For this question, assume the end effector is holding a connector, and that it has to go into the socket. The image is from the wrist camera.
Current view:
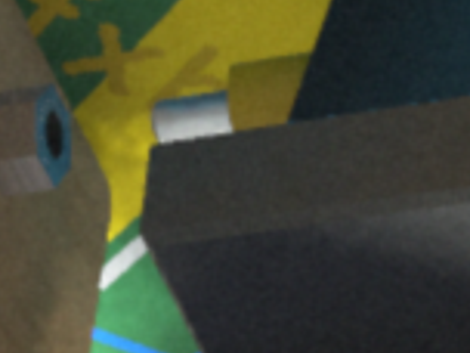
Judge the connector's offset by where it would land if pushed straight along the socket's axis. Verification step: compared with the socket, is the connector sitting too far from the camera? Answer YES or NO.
YES
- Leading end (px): (155, 123)
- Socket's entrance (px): (54, 134)
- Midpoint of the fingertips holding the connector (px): (421, 42)
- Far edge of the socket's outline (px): (62, 133)
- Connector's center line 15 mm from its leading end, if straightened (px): (269, 105)
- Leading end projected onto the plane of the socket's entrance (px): (61, 137)
